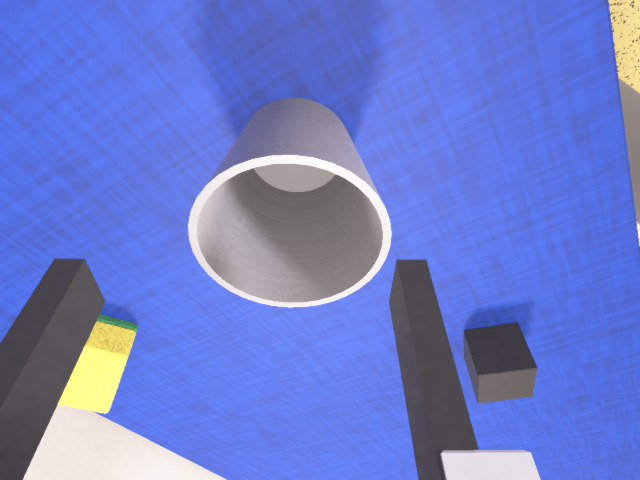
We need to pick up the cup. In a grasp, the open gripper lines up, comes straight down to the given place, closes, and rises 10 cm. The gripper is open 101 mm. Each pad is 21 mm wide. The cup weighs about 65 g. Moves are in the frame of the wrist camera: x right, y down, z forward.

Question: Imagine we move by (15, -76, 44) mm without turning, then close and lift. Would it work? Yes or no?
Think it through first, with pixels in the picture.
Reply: Open fingertips: (181, 97) and (410, 99)
Their height above the table: 31 mm
Way in: clear.
The fingers overlap it by 47 mm from their tips.
They meet a corner or a slope.
That's too steep for friction to hold.
Answer: No

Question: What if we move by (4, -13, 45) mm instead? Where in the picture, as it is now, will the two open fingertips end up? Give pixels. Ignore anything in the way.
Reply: (157, 242) and (385, 242)

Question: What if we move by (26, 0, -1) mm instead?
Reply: (171, 281) and (468, 281)
